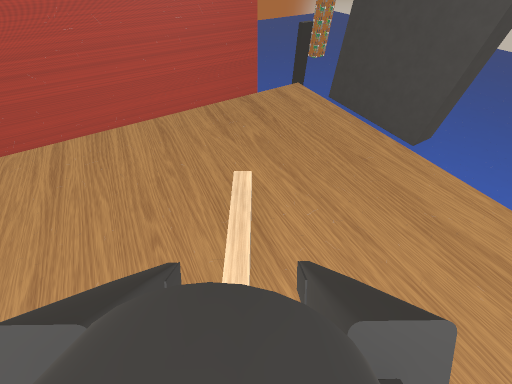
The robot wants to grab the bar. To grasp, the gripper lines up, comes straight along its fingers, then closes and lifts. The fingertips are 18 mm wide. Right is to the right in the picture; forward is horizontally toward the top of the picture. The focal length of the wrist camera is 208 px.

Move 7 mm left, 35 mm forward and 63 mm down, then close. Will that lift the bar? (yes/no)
yes

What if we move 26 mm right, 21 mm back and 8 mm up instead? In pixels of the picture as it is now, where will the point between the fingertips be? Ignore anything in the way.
(289, 315)

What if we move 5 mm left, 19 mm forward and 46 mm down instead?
(238, 272)

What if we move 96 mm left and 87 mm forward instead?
(132, 172)

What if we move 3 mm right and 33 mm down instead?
(246, 292)

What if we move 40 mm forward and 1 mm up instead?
(242, 217)

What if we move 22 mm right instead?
(276, 275)

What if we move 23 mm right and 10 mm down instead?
(277, 281)

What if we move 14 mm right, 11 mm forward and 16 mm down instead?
(261, 266)
